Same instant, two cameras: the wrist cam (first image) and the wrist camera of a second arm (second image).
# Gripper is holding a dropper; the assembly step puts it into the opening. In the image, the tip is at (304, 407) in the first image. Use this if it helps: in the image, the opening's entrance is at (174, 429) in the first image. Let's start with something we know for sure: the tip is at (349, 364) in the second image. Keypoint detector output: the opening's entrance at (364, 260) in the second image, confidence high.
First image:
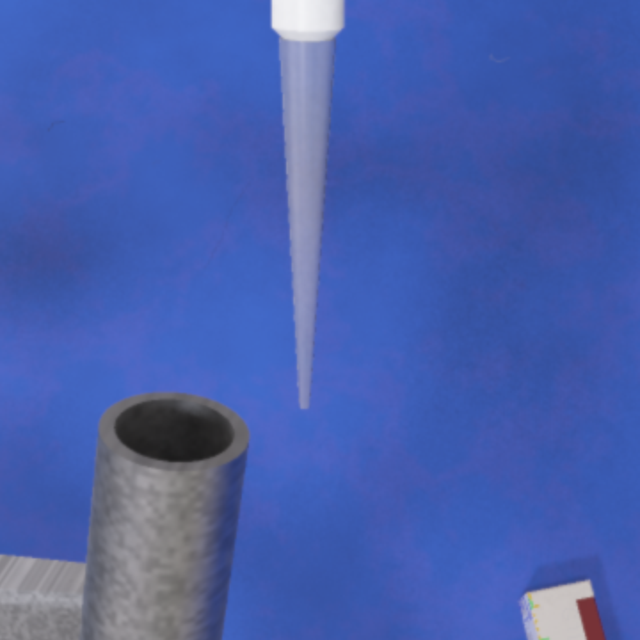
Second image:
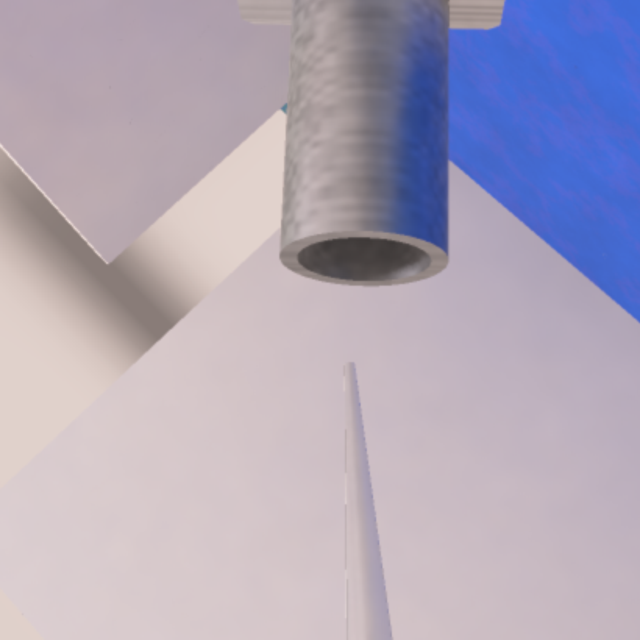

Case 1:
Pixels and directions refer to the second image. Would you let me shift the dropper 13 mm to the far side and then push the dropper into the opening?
No. That move goes the wrong way. Tilt the dropper's tail end 5.4° left and 8.6° to the far side, pivoting on its tip. Shift the dropper 13 mm to the near side. Then push it straight in.
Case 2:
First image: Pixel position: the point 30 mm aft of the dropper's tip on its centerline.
(307, 98)
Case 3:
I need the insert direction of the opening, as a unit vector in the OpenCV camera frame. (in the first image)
[-0.15, 0.93, 0.35]
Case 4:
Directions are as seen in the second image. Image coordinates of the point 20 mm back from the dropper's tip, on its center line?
(364, 568)
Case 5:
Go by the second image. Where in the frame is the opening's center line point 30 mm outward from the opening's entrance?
(355, 609)
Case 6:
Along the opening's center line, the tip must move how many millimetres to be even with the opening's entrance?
6 mm
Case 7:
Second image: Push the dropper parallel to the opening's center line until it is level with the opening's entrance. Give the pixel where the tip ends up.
(351, 301)
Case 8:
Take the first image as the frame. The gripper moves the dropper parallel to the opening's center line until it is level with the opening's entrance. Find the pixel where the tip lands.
(295, 463)
